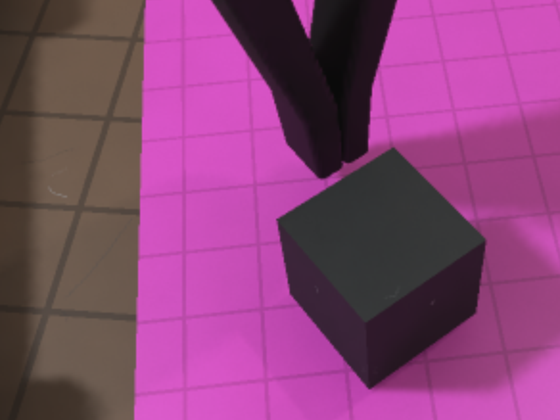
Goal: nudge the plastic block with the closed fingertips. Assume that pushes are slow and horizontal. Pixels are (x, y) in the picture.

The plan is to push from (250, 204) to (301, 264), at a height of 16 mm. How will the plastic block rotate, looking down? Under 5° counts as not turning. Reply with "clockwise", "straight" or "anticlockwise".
anticlockwise
